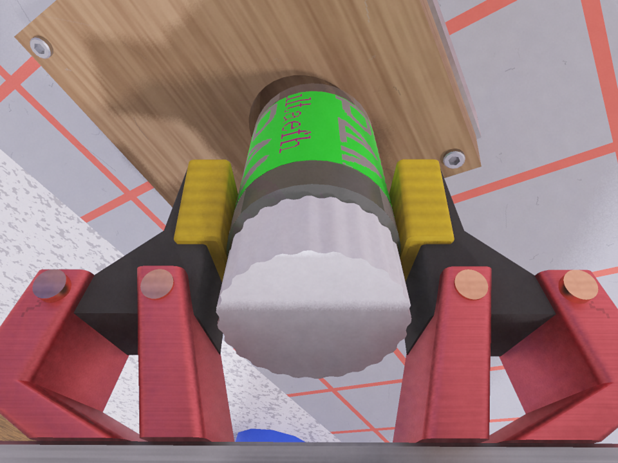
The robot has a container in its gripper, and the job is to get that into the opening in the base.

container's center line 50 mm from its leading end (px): [313, 284]
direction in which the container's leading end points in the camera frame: [0.01, -0.62, 0.78]
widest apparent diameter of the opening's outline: 117 px
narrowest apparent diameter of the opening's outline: 100 px
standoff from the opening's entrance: 9.2 mm
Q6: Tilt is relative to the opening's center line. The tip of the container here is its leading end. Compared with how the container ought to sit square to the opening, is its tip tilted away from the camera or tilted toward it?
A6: Away from the camera
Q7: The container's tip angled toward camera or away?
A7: away
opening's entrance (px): [305, 131]
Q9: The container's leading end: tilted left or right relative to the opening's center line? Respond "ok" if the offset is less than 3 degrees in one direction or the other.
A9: left
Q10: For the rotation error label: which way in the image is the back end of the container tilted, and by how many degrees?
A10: Right, 7.9°
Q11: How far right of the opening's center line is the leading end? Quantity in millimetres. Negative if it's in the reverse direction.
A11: +2.6
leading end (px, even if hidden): [313, 138]
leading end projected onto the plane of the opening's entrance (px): [319, 120]
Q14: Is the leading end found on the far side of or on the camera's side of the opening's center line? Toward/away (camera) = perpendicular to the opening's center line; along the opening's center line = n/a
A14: camera's side
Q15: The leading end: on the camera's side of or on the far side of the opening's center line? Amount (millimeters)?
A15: camera's side, 4.7 mm
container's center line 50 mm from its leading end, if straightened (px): [260, 299]
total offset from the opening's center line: 5.4 mm
